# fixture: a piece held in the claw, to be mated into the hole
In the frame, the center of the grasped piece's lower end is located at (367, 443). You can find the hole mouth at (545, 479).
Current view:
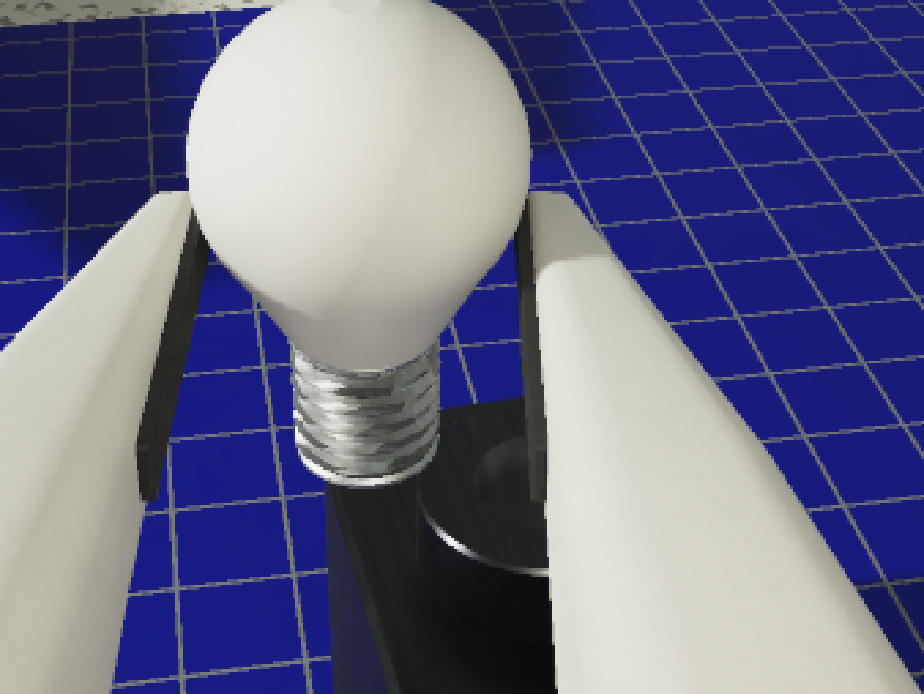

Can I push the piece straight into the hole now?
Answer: Not yet. Shift the piece 17.5 mm to the right and 6.2 mm away from the viewer. Then push it straight in.
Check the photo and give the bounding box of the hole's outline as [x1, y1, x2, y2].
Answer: [475, 434, 617, 528]
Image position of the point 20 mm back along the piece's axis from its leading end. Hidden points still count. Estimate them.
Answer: (362, 268)
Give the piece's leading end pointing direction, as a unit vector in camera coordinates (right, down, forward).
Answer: [0.00, 0.86, 0.50]
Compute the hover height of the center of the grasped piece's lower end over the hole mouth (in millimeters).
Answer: 9.6
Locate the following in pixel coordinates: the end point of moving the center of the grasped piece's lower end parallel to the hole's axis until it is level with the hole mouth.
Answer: (369, 520)
